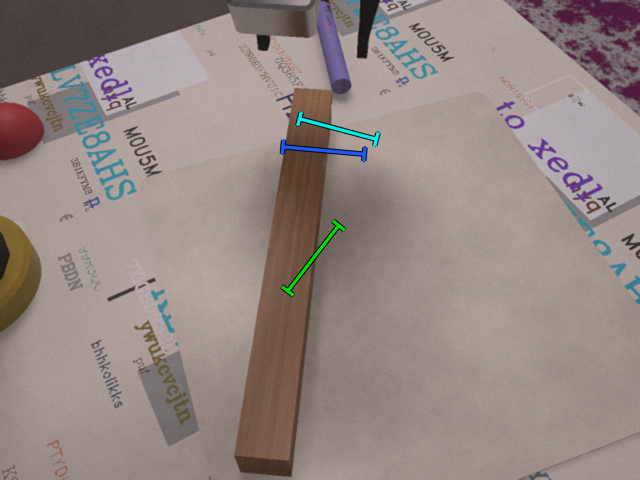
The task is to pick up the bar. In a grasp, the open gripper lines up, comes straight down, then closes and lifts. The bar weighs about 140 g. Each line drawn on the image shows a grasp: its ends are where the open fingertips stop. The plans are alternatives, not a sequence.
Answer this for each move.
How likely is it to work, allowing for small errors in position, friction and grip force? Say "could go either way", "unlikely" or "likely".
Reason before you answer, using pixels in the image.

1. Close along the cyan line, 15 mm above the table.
Open fingertips: (299, 118) and (376, 139)
Way in: a finger hits the bar at (295, 107).
Answer: unlikely

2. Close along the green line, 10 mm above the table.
Open fingertips: (287, 291) and (338, 225)
Way in: a finger hits the bar at (292, 278).
Answer: unlikely
